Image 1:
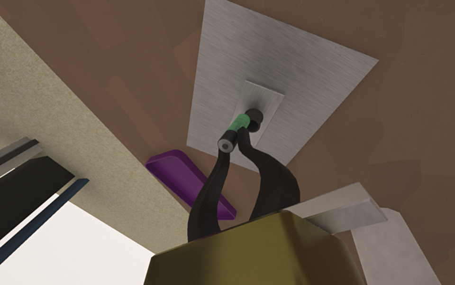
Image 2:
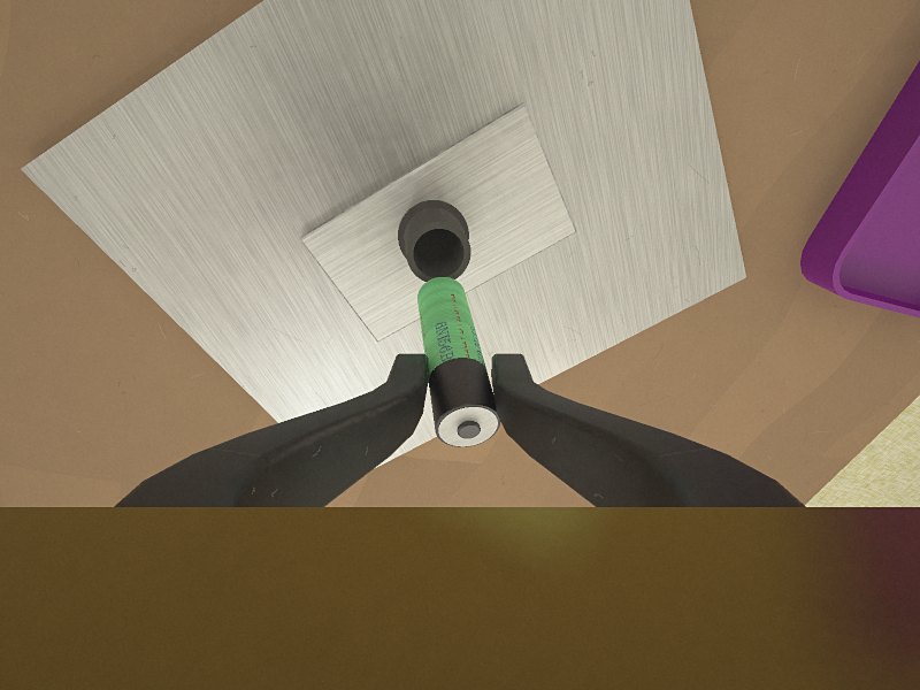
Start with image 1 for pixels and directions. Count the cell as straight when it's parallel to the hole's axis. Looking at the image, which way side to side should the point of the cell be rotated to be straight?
Left
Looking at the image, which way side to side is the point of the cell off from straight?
Right
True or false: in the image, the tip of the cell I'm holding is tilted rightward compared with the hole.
True
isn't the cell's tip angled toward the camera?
no
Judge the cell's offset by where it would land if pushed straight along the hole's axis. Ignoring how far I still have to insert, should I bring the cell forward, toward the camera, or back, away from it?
I should bring it back.
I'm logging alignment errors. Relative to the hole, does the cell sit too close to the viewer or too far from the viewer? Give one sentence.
It sits too close to the viewer.
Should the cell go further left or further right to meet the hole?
right
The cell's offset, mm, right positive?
-9.8 mm
